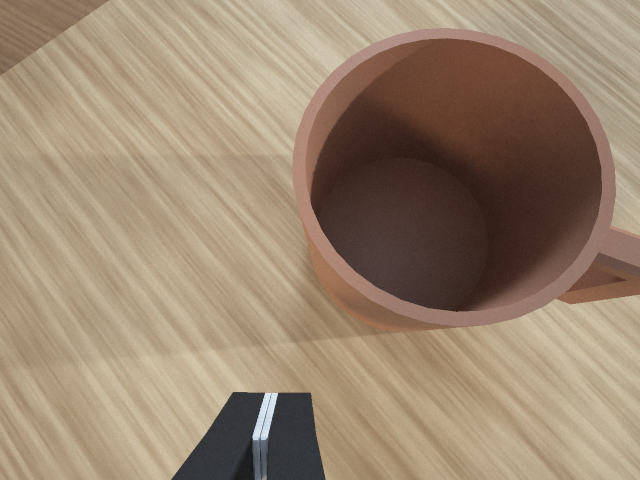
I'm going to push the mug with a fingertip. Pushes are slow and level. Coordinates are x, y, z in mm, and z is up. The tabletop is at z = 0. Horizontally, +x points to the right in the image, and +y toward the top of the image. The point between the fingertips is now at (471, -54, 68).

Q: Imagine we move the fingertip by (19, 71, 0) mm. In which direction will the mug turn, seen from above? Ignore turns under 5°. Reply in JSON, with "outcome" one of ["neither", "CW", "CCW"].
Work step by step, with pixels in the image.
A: The push goes from (272, 412) to (338, 167).
In the image, it goes mostly up.
The center of mass is at (429, 222). Projected to the push's height, it's at (454, 191).
The push's line passes left of the center of mass.
Pushing up, left of the center of mass, turns it clockwise.
Answer: {"outcome": "CW"}
